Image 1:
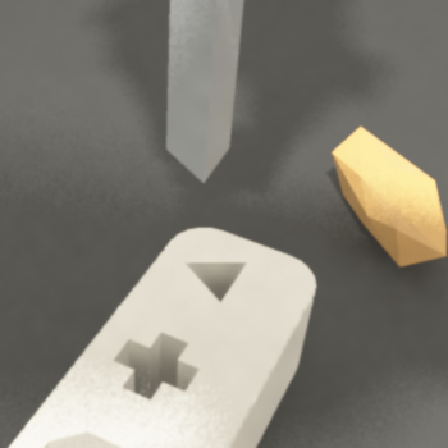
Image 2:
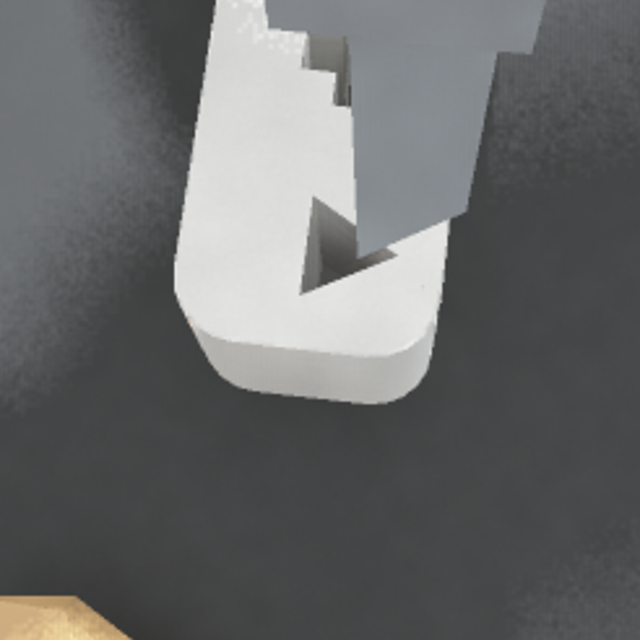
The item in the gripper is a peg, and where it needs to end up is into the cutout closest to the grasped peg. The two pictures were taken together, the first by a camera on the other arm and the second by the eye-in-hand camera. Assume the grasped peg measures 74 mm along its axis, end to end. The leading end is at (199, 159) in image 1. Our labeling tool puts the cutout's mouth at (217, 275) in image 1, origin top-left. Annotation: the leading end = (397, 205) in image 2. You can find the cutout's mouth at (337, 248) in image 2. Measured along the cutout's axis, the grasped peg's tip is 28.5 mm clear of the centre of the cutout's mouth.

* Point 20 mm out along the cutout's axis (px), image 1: (223, 212)
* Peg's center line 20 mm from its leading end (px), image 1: (204, 80)
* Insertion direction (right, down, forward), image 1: [-0.05, 0.69, 0.72]
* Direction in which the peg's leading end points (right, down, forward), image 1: [-0.05, 0.69, 0.72]
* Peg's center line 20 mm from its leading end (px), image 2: (401, 127)
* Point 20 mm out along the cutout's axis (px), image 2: (332, 191)
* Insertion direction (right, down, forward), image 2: [-0.06, 0.19, 0.98]
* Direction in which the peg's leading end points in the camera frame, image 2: [-0.06, 0.19, 0.98]
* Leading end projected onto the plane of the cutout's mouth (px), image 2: (393, 285)
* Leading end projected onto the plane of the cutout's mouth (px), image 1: (193, 252)
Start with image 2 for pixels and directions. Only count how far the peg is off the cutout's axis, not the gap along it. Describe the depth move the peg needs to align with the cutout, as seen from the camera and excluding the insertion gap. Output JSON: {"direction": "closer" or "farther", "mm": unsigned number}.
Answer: {"direction": "farther", "mm": 6}
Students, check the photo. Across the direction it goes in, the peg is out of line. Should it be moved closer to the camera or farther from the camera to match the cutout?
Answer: Farther
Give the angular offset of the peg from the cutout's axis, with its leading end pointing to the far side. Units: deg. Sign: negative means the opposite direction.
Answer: 0
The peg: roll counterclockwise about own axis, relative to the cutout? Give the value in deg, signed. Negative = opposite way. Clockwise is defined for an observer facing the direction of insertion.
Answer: +2
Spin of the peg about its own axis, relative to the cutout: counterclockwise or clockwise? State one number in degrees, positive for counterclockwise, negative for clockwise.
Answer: +2
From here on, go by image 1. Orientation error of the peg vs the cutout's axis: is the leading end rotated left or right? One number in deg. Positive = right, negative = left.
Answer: 0
